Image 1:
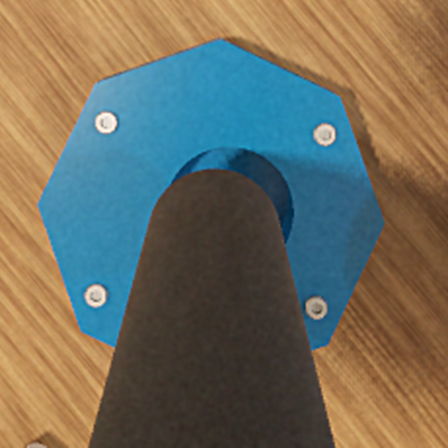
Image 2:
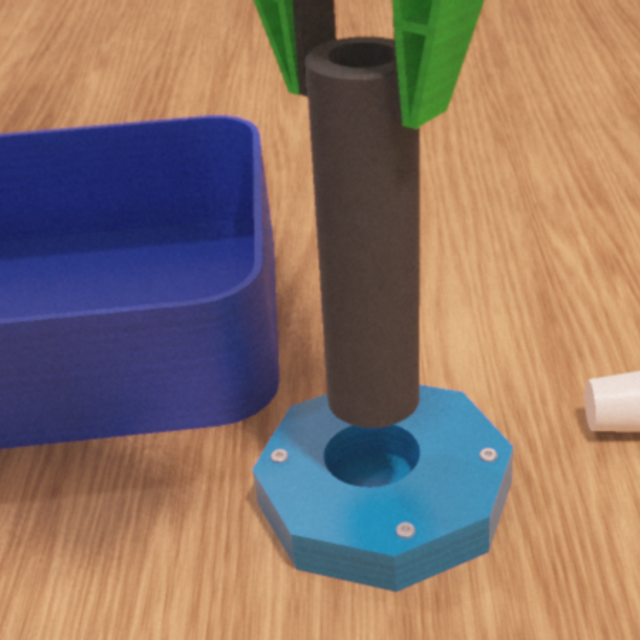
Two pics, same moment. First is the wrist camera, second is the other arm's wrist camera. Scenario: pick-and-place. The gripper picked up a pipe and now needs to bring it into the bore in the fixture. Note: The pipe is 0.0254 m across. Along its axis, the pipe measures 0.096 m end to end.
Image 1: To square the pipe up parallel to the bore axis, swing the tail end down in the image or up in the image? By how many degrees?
Up, 2 deg
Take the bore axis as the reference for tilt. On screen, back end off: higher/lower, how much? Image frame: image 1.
Lower, 2°
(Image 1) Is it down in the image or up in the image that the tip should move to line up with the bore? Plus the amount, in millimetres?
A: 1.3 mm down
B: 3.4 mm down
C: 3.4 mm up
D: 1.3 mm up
A
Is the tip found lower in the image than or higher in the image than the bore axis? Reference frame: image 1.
Higher
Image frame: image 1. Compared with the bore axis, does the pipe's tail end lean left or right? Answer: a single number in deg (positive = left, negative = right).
0
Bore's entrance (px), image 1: (229, 211)
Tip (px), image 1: (214, 234)
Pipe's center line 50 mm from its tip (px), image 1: (213, 352)
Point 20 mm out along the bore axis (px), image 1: (231, 237)
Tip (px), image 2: (373, 398)
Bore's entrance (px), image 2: (371, 453)
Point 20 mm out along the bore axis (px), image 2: (367, 400)
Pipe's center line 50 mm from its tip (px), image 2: (368, 238)
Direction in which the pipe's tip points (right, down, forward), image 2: [0.02, 0.80, 0.60]
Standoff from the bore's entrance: 23.2 mm
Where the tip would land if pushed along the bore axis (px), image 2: (378, 460)
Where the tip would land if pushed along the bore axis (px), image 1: (213, 206)
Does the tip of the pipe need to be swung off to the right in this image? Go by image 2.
Yes.
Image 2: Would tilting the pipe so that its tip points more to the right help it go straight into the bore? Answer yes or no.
yes
